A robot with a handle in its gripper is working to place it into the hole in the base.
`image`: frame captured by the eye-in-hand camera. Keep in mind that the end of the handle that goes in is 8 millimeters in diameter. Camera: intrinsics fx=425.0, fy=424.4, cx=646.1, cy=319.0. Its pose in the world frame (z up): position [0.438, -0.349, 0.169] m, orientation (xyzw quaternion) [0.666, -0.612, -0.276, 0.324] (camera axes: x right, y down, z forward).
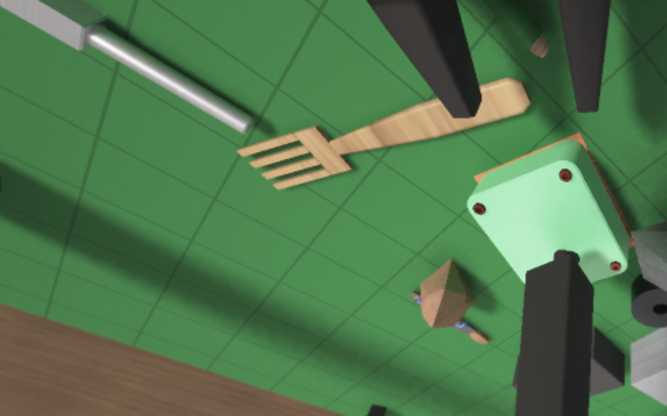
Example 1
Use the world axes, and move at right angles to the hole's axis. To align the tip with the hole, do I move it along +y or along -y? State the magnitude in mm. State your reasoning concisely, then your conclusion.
Move right ≈ 3.6 mm, along [-0.22, -0.97, 0.08]
Move farther from the camera ≈ 0.4 mm, along [-0.97, 0.23, 0.09]
y: 3.6 × -0.97 + 0.4 × 0.23 = -3.4 mm
So: 3.4 mm -y
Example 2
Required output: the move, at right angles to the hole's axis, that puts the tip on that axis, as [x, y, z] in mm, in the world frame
[-1.2, -3.4, 0.3]
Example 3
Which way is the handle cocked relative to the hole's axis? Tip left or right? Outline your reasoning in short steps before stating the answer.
Tip at (562, 256)
50 mm back along its center line: (557, 337)
If it were straight, that would be at (540, 337)
The difference has a component of 16.4 px right
At about 2.84 px/mm, that's 16.4 / 2.84 = 5.8 mm
Its rear end leans asin(5.8 / 50) = 7° that way, so its tip points left
So: left
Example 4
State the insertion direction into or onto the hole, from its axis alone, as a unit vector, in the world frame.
[-0.11, -0.05, -0.99]
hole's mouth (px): (570, 258)
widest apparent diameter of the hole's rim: 19 px
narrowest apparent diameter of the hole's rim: 15 px
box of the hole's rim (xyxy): [561, 250, 579, 265]
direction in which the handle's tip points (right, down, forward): [-0.11, -0.70, 0.71]
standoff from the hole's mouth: 0.6 mm
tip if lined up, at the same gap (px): (570, 259)
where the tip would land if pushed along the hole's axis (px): (562, 255)
